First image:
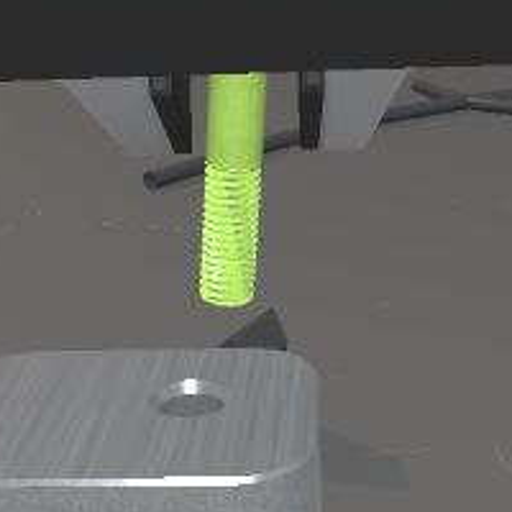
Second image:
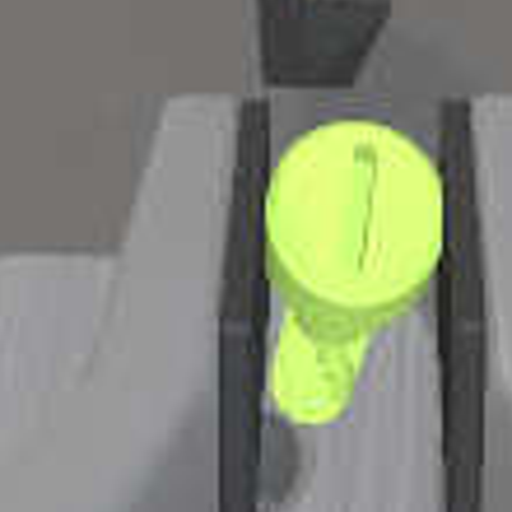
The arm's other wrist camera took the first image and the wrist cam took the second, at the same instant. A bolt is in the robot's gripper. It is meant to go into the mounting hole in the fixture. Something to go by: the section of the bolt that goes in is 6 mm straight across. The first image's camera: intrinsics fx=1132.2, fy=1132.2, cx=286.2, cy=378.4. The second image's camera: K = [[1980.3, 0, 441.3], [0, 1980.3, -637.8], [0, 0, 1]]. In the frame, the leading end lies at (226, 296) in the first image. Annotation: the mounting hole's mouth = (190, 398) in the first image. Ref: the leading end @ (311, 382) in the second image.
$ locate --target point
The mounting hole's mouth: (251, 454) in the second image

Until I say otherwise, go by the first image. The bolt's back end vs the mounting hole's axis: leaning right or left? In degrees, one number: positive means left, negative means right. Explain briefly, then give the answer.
Leading end at (226, 296)
20 mm back along its center line: (236, 116)
If it were straight, that would be at (216, 112)
The difference has a component of 19.4 px right
At about 9.83 px/mm, that's 19.4 / 9.83 = 2.0 mm
Its back end leans asin(2.0 / 20) = 6° that way, so its leading end points left
Answer: -6
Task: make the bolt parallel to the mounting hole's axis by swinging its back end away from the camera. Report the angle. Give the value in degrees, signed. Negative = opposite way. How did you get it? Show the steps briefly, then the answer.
Leading end at (226, 296)
20 mm back along its center line: (236, 116)
If it were straight, that would be at (216, 112)
The difference has a component of 3.5 px closer to the camera
At about 1.91 px/mm, that's 3.5 / 1.91 = 1.8 mm
Its back end leans asin(1.8 / 20) = 5° that way, so its leading end points farther from the camera
Answer: 5
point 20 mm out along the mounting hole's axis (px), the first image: (178, 228)
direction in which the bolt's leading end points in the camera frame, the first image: [-0.07, 0.87, 0.48]
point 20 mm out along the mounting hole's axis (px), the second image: (243, 333)
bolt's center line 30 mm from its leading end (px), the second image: (357, 211)
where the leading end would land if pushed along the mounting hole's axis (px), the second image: (313, 452)
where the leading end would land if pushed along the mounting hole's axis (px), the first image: (232, 396)
